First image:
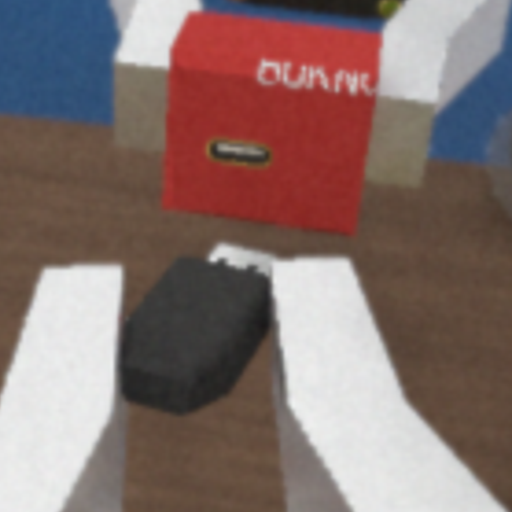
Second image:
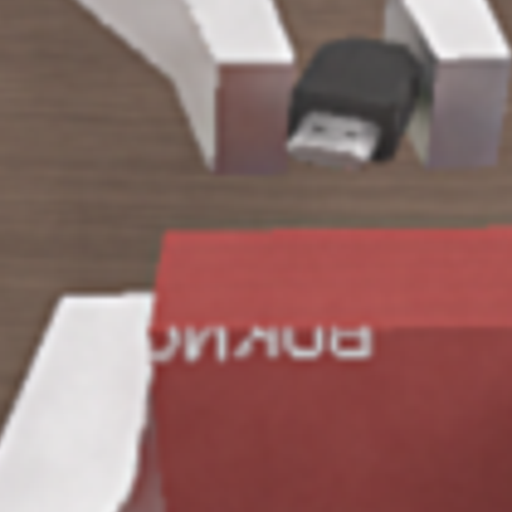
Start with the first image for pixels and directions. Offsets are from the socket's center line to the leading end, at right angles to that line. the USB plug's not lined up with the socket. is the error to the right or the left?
to the right
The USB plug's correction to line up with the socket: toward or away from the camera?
Away
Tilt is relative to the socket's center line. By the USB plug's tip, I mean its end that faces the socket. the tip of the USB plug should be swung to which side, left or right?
left
